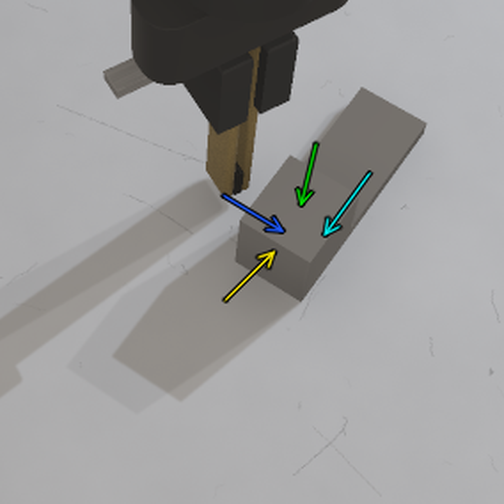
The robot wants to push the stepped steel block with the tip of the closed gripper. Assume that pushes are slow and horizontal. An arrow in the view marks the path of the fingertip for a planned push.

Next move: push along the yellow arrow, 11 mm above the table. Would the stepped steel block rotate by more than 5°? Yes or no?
No
